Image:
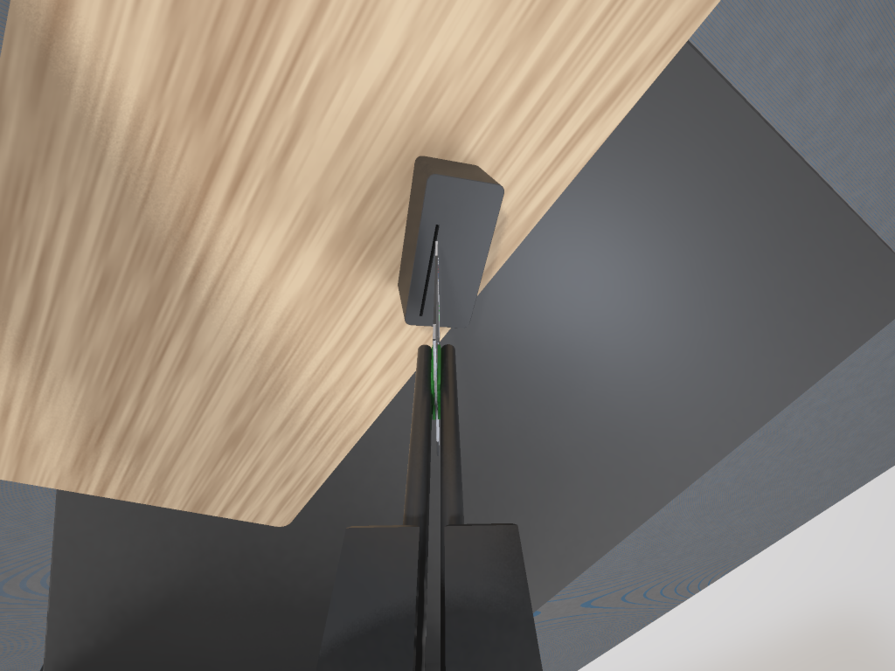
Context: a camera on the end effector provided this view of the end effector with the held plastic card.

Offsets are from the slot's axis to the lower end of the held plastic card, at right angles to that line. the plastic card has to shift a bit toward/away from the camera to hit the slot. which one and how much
toward, 5 mm
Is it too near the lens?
No
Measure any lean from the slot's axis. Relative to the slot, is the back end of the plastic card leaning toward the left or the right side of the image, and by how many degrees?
Toward the left side, 10 degrees
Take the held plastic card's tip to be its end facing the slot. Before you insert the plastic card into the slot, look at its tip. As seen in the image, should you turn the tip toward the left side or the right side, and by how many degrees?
The left side, 10 degrees
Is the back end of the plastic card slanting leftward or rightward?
It slants leftward.
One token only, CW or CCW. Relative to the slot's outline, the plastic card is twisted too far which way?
CCW
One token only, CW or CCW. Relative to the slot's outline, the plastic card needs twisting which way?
CW
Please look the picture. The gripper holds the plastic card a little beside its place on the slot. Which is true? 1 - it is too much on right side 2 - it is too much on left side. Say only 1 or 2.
1
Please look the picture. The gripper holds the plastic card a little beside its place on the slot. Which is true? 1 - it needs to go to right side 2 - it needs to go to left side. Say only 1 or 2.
2
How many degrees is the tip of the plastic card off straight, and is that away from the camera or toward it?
5°, away from the camera
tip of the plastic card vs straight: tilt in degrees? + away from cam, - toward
+5°
